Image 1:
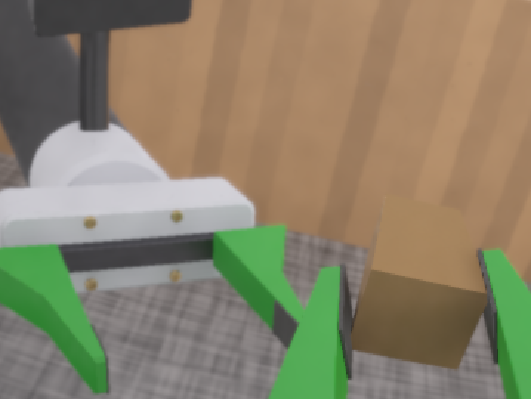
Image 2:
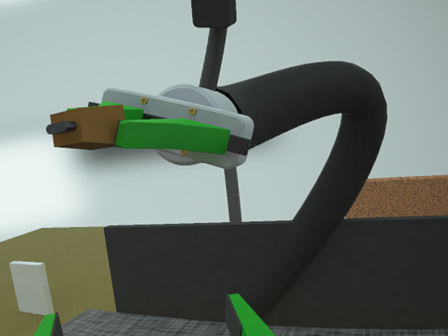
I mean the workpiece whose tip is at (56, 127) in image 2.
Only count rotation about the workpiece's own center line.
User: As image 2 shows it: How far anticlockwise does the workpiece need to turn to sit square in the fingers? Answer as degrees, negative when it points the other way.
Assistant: -21

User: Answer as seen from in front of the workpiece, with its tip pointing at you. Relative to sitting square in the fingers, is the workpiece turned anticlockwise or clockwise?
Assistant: anticlockwise

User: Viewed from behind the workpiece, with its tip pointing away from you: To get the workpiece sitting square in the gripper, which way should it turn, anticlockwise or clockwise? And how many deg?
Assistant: 21° anticlockwise

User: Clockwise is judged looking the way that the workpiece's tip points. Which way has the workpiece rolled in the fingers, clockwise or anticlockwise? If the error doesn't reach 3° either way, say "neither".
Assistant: clockwise
